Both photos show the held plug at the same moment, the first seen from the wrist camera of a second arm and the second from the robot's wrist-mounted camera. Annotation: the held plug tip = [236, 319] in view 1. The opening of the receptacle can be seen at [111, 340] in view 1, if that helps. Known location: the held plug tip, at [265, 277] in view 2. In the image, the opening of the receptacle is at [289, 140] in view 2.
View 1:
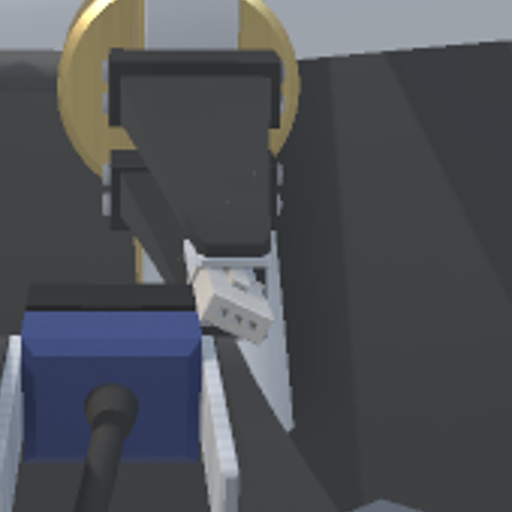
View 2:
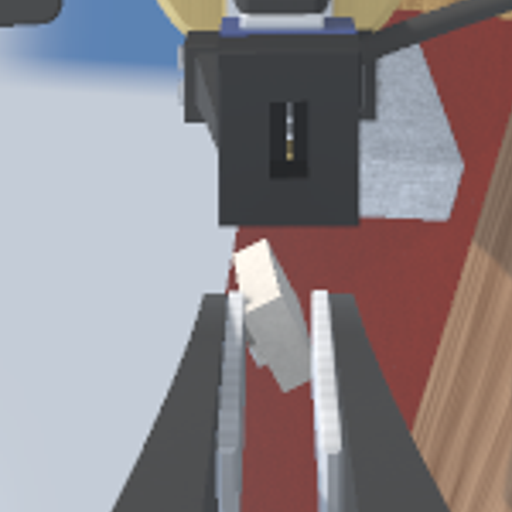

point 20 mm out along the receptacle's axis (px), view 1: [111, 295]
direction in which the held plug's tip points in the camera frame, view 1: [-0.01, 0.18, -0.98]
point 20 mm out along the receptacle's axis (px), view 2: [290, 187]
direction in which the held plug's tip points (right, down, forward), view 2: [-0.12, -0.28, 0.95]
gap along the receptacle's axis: 1 mm
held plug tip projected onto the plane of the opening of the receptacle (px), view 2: [265, 275]
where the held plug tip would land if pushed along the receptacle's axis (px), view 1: [237, 320]
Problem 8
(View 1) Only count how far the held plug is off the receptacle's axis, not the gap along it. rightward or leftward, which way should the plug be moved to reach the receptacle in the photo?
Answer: leftward
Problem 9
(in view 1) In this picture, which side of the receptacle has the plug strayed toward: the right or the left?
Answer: It has strayed toward the right.
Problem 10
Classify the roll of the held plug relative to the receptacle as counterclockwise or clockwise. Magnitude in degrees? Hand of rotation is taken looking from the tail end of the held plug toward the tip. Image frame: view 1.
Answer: 26° counterclockwise
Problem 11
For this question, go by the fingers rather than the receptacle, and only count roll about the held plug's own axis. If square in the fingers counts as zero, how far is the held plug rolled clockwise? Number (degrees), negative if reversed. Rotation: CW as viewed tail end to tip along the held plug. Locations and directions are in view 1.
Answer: -26
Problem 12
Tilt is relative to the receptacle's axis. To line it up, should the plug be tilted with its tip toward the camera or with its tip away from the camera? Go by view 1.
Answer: Tilt it 6° with its tip away from the camera.
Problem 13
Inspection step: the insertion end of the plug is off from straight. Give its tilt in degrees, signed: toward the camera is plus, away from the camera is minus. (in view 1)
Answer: 6°
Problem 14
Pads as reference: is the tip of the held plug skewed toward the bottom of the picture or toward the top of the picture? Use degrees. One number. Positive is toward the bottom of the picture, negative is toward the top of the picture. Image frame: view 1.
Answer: -6
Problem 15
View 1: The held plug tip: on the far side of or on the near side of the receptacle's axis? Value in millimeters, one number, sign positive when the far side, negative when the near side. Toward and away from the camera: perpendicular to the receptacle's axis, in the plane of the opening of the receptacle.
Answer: -1
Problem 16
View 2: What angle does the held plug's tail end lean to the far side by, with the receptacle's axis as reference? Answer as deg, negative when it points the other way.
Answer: 0
